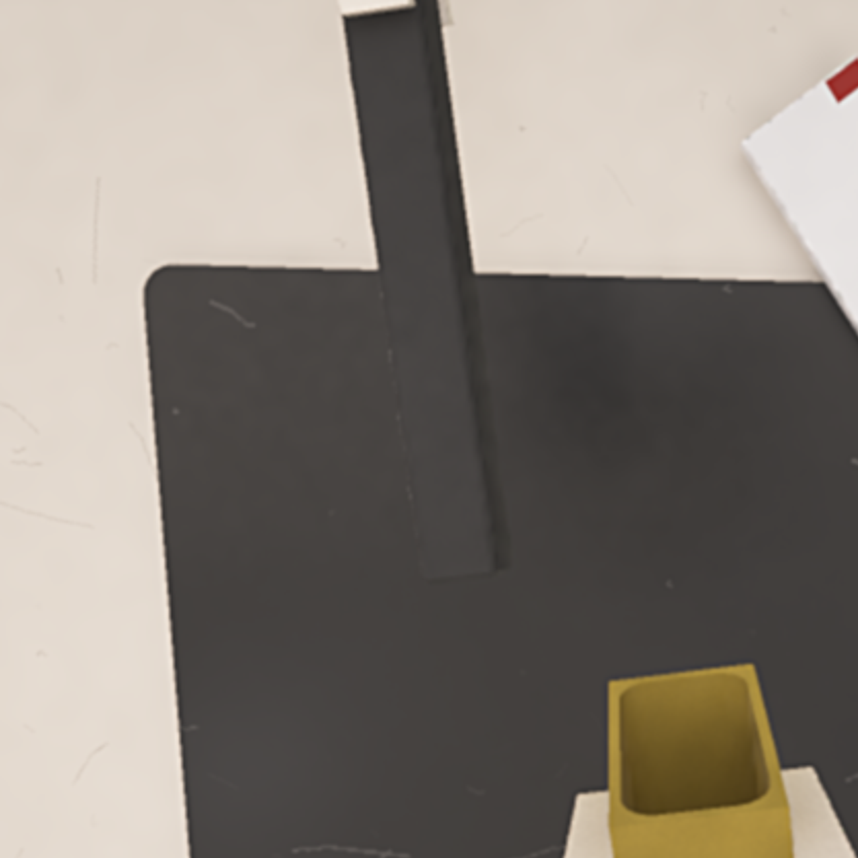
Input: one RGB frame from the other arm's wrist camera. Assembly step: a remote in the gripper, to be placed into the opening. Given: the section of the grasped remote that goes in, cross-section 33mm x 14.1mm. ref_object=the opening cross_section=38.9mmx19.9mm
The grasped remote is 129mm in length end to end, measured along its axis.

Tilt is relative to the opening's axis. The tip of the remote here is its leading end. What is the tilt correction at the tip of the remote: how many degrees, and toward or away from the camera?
18° away from the camera
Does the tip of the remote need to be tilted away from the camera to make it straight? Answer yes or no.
yes
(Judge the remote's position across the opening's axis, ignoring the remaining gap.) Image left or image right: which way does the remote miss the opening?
Image left
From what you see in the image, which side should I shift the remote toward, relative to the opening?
The right
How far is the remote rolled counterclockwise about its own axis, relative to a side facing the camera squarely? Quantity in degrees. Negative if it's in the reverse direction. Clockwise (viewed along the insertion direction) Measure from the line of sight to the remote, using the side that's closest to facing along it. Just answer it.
-7
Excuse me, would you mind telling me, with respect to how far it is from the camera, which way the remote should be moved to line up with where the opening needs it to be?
Nearer the camera
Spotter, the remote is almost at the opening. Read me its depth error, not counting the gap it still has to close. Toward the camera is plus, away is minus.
-66 mm
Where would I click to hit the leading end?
(471, 577)
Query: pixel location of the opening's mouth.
(688, 736)
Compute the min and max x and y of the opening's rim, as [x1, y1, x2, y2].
[618, 669, 775, 819]
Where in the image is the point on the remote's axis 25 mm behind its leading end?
(453, 446)
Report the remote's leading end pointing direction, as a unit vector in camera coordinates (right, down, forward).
[0.12, 0.99, 0.12]
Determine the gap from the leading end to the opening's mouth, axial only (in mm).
6
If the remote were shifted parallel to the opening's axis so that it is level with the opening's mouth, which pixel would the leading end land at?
(477, 603)
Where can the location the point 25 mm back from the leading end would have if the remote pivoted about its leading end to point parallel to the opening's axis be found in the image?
(446, 450)
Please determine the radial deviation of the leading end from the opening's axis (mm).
73
